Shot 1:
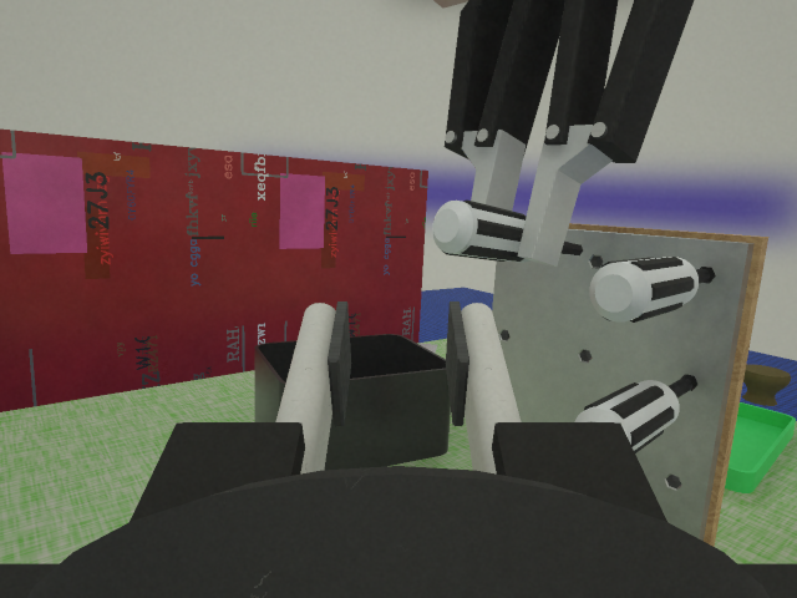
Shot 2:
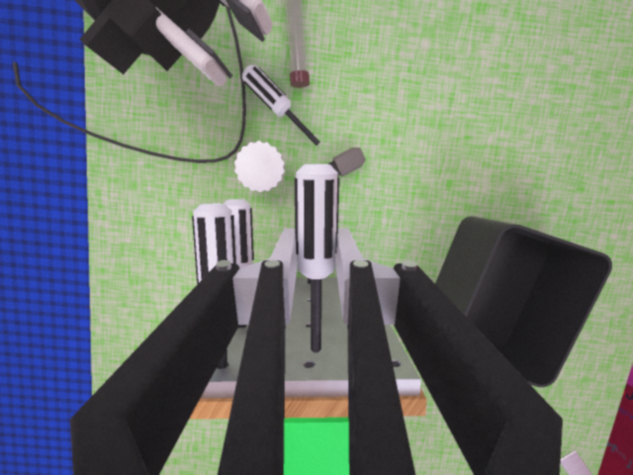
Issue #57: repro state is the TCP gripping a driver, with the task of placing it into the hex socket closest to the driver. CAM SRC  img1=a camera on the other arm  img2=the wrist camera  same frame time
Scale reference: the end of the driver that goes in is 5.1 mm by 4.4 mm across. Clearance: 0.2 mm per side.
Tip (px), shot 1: (577, 250)
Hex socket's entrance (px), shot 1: (595, 261)
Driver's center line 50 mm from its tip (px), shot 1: (510, 237)
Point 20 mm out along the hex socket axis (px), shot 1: (573, 264)
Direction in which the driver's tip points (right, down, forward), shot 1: [0.71, 0.02, 0.70]
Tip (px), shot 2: (315, 349)
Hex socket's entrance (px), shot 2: (308, 364)
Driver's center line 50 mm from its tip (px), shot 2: (316, 249)
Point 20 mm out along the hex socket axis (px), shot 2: (308, 326)
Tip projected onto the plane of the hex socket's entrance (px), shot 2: (315, 370)
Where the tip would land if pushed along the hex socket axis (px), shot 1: (589, 249)
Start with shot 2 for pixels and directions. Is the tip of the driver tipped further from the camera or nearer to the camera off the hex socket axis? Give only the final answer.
Further
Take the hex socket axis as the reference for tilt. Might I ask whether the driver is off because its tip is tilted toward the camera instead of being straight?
No
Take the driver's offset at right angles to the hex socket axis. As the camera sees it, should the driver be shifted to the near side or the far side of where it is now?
the far side
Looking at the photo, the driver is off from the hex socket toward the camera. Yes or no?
Yes
